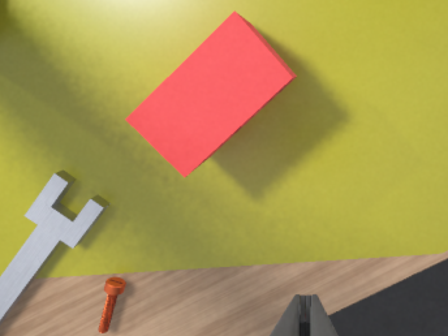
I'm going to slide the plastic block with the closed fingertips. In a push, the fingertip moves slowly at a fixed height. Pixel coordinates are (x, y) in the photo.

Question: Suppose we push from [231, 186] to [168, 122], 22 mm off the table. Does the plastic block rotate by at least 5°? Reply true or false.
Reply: true
